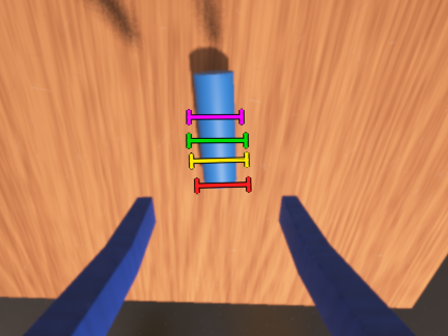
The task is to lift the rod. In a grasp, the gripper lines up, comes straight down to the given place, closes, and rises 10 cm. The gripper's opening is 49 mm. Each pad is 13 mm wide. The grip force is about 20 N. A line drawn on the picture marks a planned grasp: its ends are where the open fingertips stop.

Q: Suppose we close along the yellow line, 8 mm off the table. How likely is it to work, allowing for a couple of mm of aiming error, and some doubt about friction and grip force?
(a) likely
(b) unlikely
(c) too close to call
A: a
